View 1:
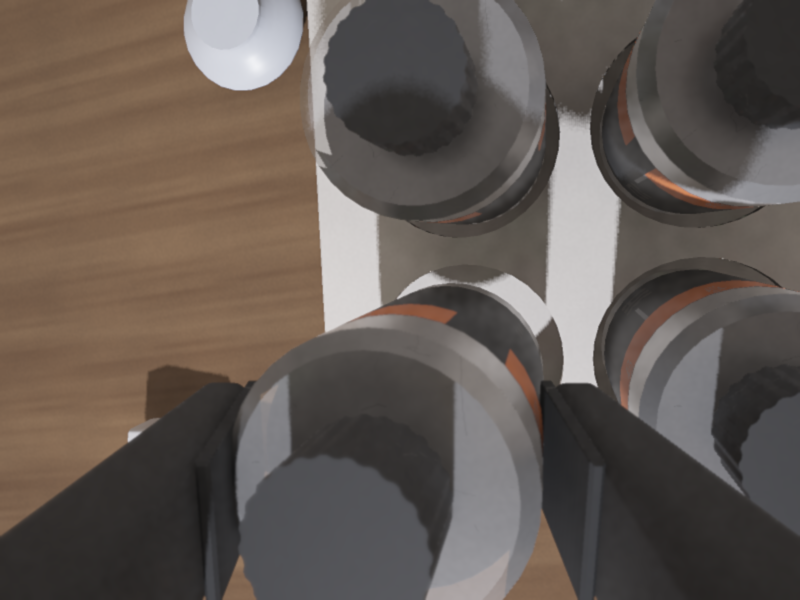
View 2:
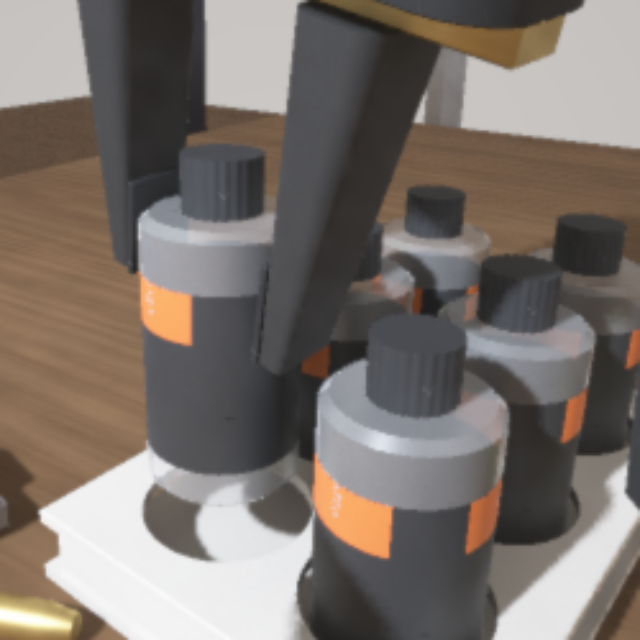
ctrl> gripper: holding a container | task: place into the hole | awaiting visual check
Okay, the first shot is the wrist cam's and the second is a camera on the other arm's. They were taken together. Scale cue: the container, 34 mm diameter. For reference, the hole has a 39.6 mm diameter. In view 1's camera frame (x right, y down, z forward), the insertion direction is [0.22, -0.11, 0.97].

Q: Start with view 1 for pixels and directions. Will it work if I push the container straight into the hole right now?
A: Yes. It's lined up and straight, so slide it straight in.

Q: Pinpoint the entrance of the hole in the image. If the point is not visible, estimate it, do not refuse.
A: (466, 359)

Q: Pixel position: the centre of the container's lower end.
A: (454, 369)

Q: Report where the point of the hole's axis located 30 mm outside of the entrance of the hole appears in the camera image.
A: (444, 395)

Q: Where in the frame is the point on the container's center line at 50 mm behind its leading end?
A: (394, 459)

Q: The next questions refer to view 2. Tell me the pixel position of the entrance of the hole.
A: (228, 503)

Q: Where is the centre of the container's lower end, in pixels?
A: (223, 464)

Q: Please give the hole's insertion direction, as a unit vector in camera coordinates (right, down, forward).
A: [-0.02, 0.94, 0.33]

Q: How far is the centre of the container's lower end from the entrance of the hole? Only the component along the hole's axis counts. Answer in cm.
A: 1.0 cm

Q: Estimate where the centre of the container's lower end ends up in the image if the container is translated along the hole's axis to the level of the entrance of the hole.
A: (224, 501)

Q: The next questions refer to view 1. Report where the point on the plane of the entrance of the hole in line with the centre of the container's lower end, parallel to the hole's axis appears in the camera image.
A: (460, 359)
